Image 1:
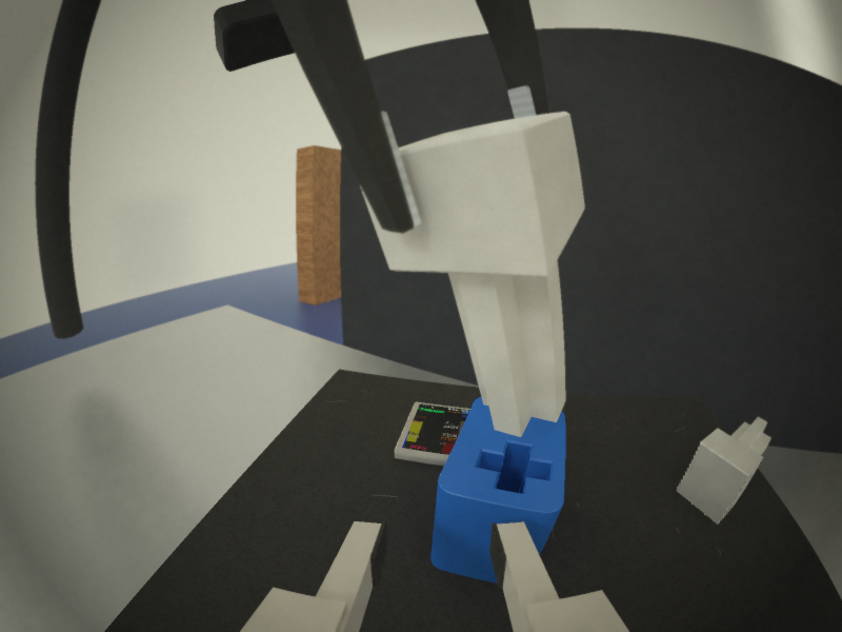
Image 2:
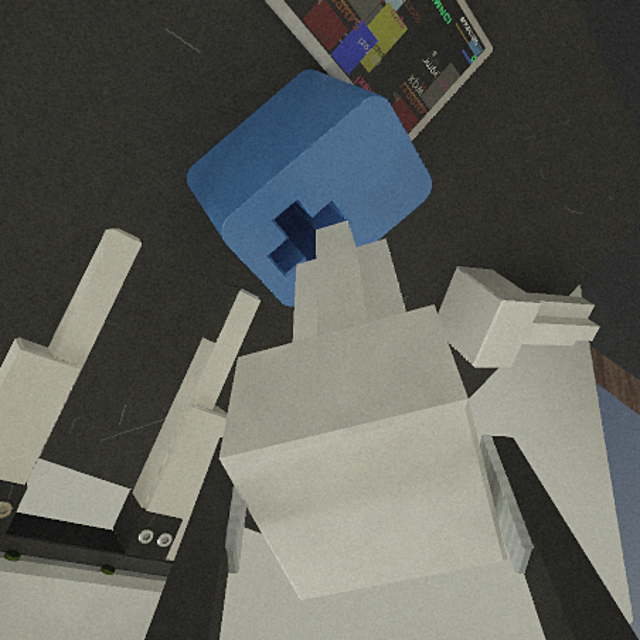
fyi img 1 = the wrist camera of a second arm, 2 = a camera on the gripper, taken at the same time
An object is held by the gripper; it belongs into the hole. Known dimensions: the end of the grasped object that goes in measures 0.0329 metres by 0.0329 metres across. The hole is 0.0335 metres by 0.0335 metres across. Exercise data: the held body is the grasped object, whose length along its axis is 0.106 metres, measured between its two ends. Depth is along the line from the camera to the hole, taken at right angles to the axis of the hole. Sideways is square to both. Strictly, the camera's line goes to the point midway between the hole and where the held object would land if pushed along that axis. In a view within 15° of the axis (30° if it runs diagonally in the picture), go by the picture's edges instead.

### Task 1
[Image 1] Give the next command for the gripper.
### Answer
Swing the object's tail end 12 deg to the right and 19 deg away from the viewer, pivoting on its tip. Turn it 17 deg anticlockwise, as seen from its tail end. Move the object 2 mm to the right and 3 mm toward the viewer. Then guide it straight in.
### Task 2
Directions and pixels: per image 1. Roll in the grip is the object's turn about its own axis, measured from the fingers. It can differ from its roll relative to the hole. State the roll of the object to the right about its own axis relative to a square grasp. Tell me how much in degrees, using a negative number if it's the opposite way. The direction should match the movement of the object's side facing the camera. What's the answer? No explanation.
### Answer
18
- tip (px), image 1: (524, 405)
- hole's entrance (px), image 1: (515, 464)
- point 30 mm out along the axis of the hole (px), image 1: (527, 411)
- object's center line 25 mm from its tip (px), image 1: (518, 361)
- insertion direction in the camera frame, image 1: [-0.03, 0.96, 0.28]
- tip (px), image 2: (344, 263)
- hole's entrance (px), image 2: (309, 238)
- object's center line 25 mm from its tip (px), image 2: (349, 300)
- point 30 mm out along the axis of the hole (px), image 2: (340, 270)
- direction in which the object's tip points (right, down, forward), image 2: [0.00, -0.50, 0.87]
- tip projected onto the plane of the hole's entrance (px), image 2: (312, 231)
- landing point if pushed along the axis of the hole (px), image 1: (512, 460)
